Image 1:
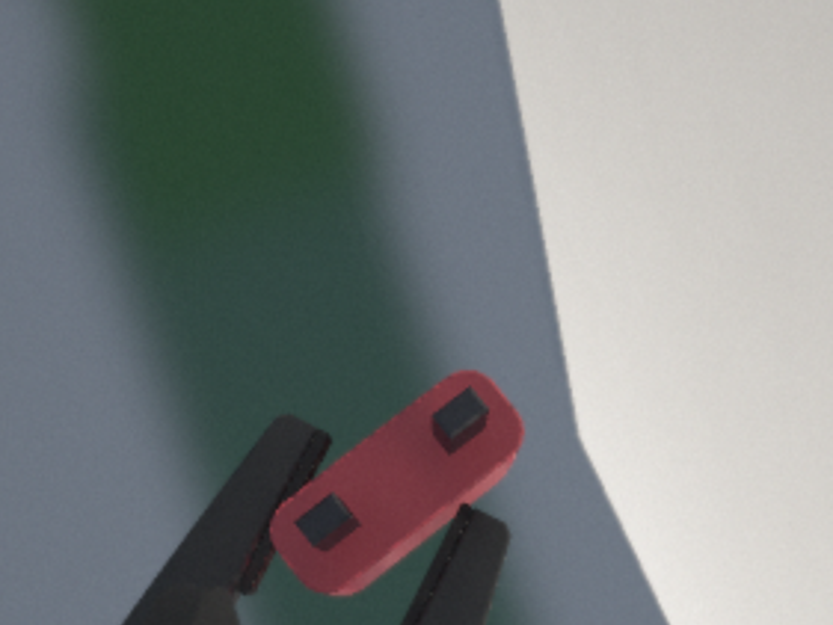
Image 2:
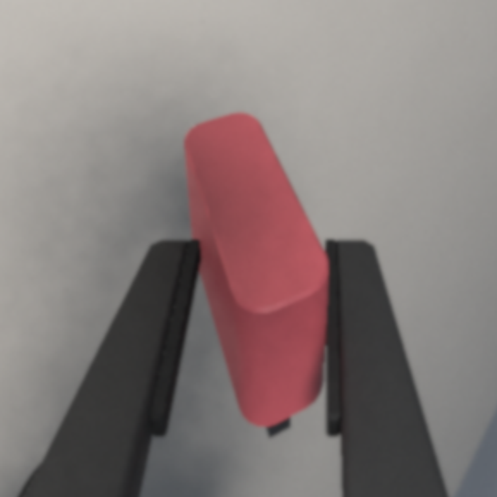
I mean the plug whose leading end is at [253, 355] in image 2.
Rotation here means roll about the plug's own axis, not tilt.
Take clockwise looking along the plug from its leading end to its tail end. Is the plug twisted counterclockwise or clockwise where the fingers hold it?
clockwise
